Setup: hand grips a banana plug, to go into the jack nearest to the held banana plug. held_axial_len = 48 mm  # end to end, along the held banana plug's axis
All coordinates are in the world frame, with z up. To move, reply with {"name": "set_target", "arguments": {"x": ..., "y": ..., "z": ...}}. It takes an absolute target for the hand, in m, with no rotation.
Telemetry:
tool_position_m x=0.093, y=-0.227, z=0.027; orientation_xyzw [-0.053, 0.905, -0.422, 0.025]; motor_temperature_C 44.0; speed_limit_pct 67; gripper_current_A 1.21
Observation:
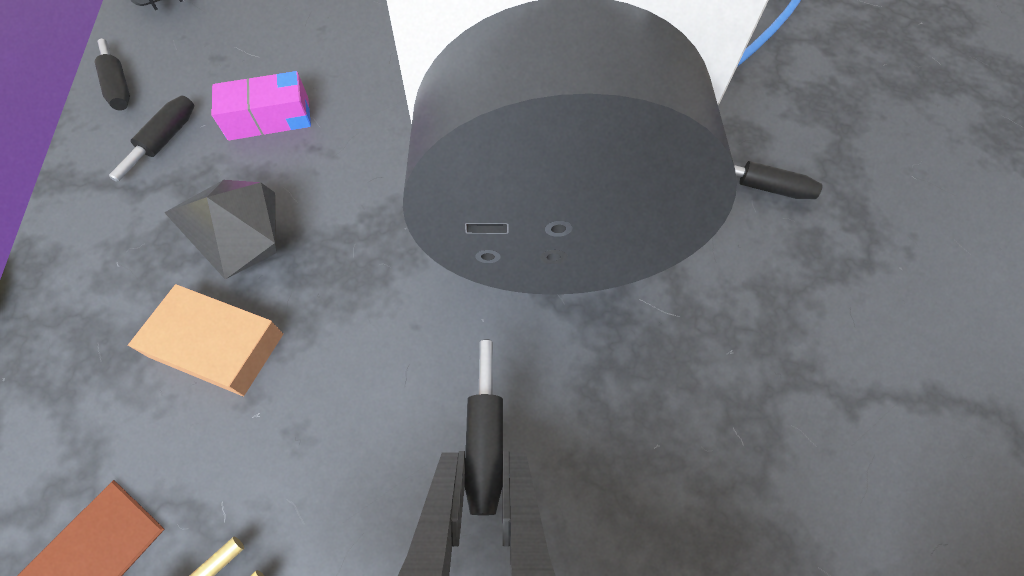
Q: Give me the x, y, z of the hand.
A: x=0.093, y=-0.227, z=0.027
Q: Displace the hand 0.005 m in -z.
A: {"name": "set_target", "arguments": {"x": 0.093, "y": -0.227, "z": 0.022}}
